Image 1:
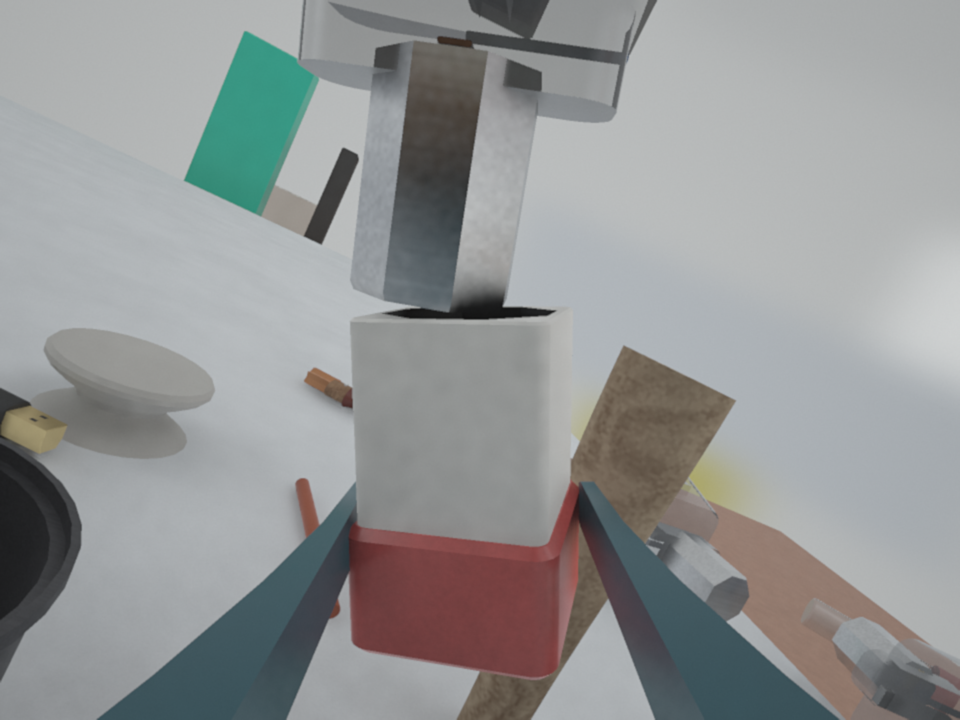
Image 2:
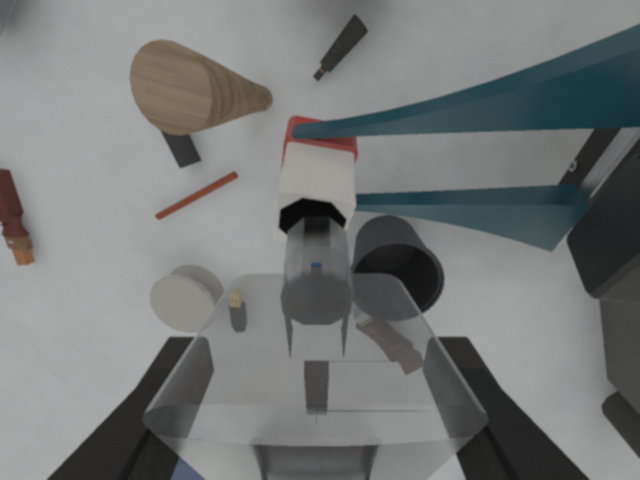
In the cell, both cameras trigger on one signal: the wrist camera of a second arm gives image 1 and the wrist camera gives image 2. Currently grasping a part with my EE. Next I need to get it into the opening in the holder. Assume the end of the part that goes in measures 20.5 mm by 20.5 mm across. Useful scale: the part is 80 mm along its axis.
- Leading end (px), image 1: (430, 297)
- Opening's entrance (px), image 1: (471, 311)
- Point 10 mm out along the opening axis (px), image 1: (470, 239)
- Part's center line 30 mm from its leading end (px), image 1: (462, 66)
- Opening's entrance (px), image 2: (311, 223)
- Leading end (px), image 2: (317, 238)
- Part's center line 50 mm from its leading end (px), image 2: (316, 373)
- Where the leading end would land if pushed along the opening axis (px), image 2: (317, 234)
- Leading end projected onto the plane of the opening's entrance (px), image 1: (430, 313)
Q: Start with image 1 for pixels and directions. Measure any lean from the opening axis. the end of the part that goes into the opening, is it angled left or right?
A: left
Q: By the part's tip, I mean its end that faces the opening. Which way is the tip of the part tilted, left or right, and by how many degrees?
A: Left, 9.1 degrees
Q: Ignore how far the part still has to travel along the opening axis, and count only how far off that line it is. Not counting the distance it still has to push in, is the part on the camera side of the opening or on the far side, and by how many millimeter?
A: On the camera side, 1.1 mm.
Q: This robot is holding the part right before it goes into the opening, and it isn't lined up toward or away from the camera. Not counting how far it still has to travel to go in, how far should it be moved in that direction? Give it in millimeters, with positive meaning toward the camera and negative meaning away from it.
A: -1.1 mm
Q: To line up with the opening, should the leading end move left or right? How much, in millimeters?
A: Right, 5.6 mm
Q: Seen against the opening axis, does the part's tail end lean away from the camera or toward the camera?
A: Toward
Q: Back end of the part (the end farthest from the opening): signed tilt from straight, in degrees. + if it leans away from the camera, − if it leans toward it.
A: -4.4°
